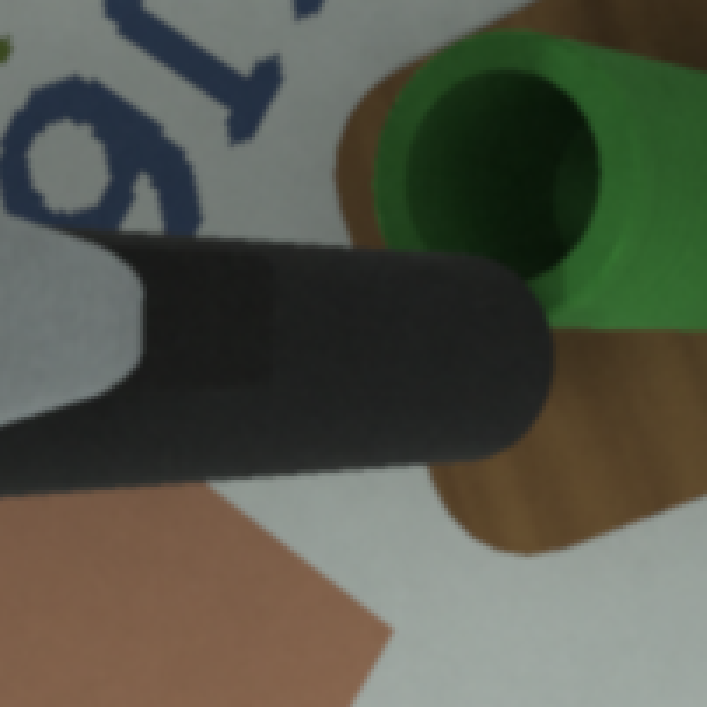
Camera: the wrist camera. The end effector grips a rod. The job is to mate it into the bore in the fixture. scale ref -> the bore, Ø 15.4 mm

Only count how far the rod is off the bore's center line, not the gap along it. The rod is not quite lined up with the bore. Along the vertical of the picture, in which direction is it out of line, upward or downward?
Downward
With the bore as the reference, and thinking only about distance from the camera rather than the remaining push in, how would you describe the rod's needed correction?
Closer to the camera
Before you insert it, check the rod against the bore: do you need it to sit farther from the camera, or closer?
Closer
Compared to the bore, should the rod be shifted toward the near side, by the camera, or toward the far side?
Toward the near side, 1 mm.
